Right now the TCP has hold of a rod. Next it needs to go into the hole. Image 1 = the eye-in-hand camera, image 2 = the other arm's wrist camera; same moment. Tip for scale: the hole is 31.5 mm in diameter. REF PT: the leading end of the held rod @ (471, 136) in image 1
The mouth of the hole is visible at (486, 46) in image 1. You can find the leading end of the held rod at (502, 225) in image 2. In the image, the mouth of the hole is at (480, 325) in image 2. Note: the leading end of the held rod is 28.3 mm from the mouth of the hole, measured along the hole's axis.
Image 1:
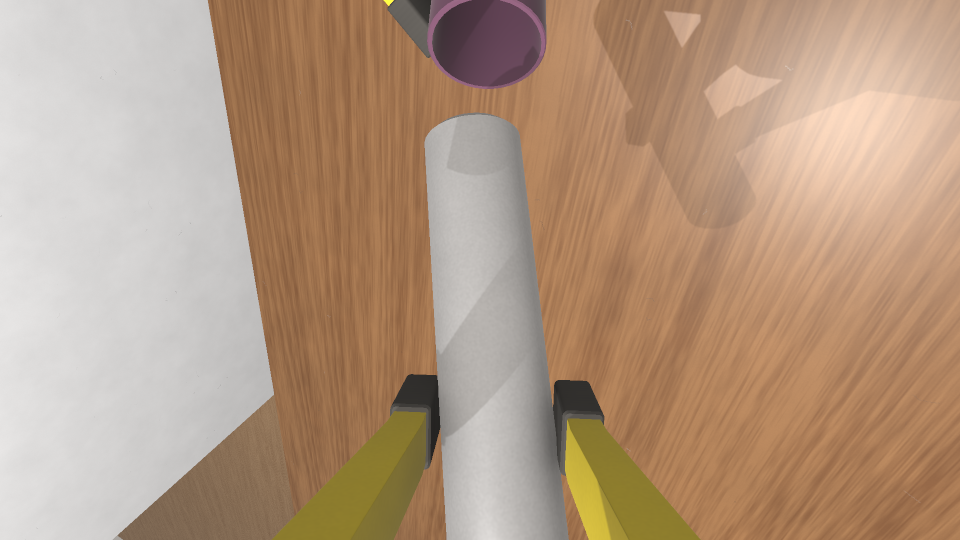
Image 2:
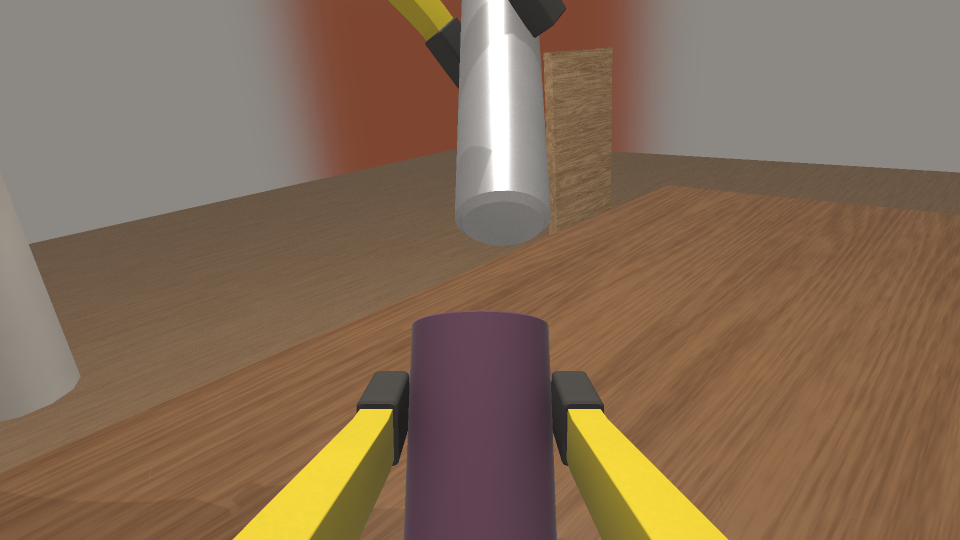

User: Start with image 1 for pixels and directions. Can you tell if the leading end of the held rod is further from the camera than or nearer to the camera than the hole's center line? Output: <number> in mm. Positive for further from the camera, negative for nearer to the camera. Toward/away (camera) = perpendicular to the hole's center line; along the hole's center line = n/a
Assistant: 5.6

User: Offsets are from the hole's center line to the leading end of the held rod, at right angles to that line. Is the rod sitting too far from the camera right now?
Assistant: Yes
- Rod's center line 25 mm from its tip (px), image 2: (501, 152)
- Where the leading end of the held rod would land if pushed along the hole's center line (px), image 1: (476, 61)
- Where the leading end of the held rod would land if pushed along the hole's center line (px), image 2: (504, 327)

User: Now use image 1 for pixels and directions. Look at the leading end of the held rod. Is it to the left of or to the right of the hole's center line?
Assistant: Left

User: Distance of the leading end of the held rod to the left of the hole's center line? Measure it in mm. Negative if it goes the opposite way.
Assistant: 2.8

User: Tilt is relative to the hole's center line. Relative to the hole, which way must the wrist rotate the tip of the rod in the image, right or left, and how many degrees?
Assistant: Right, 7.2 degrees

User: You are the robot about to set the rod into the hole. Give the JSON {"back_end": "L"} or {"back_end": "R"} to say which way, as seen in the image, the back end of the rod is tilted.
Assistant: {"back_end": "R"}

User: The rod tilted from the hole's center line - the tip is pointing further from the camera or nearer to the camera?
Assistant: Nearer

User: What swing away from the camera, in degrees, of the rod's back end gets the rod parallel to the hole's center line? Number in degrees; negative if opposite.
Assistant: -6.5
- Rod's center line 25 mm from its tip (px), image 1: (479, 219)
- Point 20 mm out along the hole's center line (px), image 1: (484, 99)

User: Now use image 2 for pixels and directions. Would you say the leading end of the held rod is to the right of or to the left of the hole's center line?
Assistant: Right

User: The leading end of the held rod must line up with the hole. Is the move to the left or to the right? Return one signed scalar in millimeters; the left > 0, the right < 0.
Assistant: 6.1
